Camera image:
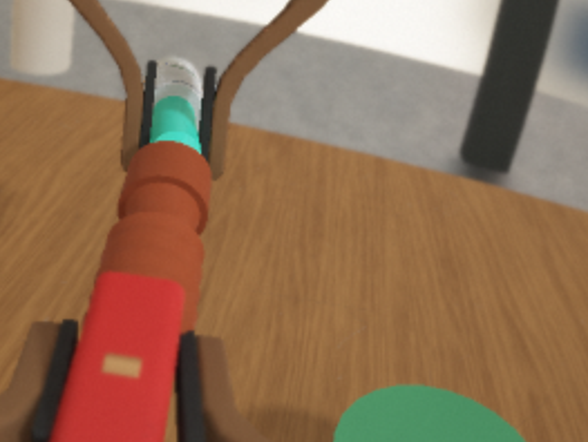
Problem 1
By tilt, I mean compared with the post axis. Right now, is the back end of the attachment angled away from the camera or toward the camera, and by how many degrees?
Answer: Away from the camera, 12 degrees
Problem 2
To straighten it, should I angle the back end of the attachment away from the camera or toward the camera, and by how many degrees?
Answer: Toward the camera, 12 degrees
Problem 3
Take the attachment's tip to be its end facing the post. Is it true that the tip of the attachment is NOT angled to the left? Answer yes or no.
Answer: yes
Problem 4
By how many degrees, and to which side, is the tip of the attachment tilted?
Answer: 7° to the right
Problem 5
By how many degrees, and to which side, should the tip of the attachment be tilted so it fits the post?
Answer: 7° to the left
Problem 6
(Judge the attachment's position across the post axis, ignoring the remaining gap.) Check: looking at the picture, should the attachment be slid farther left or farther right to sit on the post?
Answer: Farther right
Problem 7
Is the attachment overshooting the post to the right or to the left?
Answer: left
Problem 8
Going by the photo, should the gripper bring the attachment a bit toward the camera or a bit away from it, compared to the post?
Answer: A bit away from the camera, 1.4 mm.
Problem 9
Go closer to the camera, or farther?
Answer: Farther.
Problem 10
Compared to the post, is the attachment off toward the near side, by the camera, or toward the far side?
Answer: Toward the near side, 1.4 mm.
